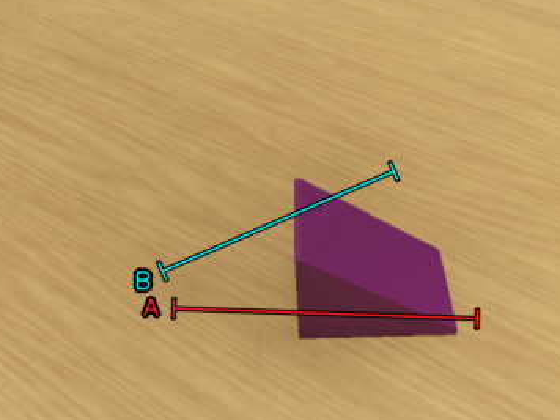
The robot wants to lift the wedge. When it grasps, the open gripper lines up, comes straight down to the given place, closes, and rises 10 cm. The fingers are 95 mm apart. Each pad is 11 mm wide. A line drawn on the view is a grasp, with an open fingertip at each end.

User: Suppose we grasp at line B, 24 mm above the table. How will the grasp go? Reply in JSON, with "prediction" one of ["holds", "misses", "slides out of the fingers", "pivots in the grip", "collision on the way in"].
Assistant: {"prediction": "slides out of the fingers"}
